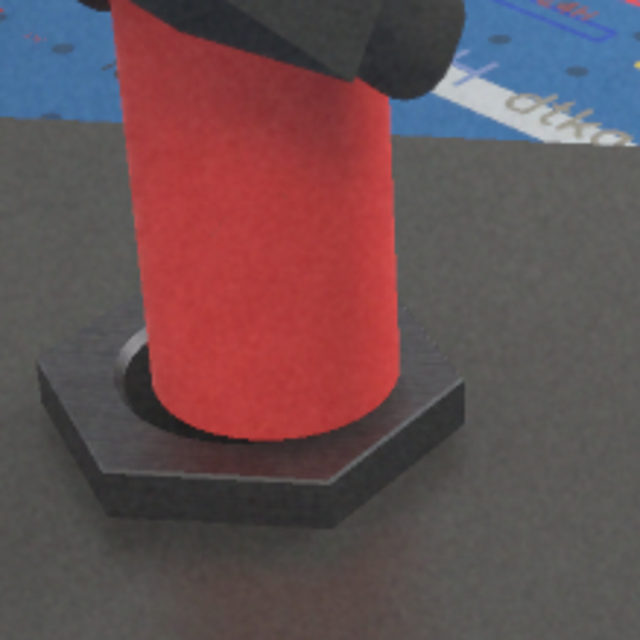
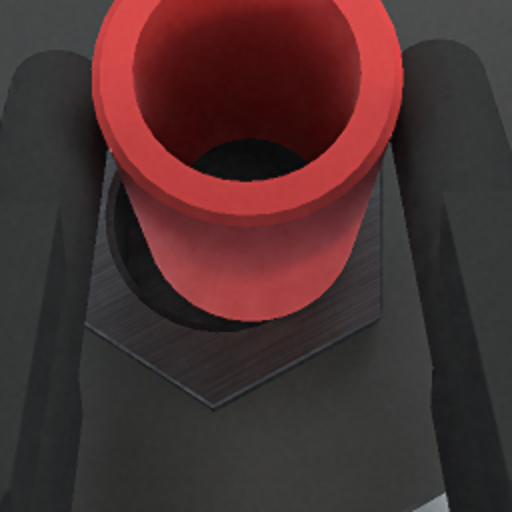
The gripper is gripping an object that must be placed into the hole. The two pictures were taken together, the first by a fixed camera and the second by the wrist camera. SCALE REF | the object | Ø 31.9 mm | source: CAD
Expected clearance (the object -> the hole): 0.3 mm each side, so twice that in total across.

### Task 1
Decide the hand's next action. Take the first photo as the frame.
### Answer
Move the object 3.5 mm to the left and 2.9 mm further from the camera. Then slide it straight in.

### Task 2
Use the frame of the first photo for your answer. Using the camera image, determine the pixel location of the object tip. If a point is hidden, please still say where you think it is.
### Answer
(275, 369)

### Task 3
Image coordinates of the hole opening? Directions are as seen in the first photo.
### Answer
(248, 366)

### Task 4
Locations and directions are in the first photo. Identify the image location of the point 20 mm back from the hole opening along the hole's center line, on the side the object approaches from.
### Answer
(238, 232)

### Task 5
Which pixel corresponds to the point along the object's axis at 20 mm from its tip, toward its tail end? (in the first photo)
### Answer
(265, 233)

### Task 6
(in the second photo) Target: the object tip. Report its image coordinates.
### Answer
(250, 213)

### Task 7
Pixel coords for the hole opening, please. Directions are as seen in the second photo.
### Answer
(220, 215)

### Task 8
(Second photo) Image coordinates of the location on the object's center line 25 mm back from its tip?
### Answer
(249, 174)

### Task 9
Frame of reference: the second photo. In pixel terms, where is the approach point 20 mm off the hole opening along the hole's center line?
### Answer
(217, 184)

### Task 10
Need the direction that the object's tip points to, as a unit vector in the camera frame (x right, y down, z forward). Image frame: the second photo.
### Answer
[0.04, 0.33, 0.94]

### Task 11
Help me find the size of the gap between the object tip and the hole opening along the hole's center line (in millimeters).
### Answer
1.3 mm

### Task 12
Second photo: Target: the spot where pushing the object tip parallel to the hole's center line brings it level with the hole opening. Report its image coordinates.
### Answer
(250, 215)

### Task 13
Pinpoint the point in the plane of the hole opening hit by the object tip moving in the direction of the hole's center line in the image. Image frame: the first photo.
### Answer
(276, 377)
